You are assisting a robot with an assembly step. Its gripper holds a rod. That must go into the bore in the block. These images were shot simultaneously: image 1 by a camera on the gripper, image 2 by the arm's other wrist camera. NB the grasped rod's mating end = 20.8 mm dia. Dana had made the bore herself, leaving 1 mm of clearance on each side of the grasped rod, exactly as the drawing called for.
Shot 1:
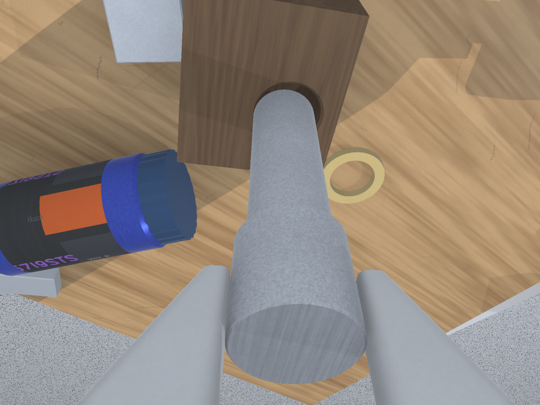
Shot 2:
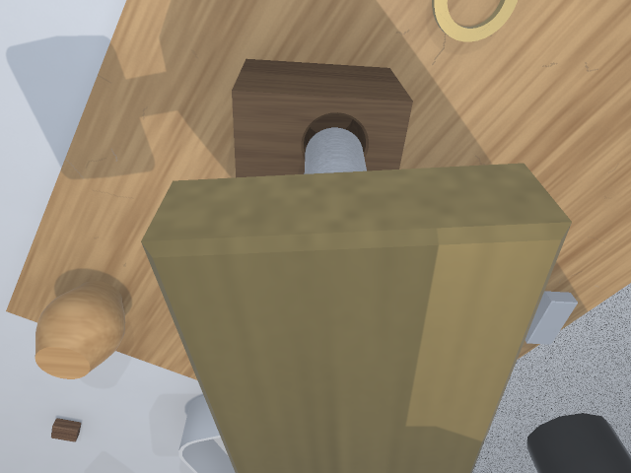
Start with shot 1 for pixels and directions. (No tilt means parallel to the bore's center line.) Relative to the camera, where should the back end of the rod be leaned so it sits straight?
Away from the camera

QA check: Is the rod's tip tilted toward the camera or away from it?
The tip is tilted 2° away from the camera.

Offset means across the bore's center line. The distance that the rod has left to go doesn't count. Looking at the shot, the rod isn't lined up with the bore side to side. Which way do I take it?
Right

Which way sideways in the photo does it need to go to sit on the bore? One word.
right

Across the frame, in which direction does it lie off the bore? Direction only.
left

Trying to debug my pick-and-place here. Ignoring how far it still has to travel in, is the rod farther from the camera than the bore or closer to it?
Closer

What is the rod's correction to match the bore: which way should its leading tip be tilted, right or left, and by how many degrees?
Left, 2 degrees

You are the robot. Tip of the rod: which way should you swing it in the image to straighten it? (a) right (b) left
b
